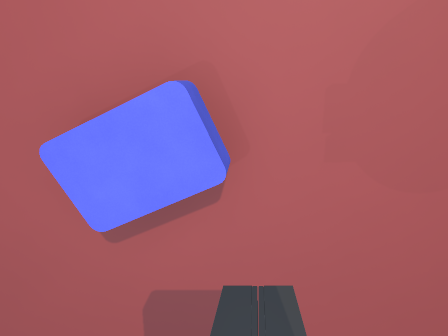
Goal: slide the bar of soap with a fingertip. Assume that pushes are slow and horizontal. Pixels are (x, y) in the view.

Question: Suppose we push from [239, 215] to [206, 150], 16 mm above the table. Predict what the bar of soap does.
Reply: It slides, and turns counterclockwise by about 25° (seen from above).
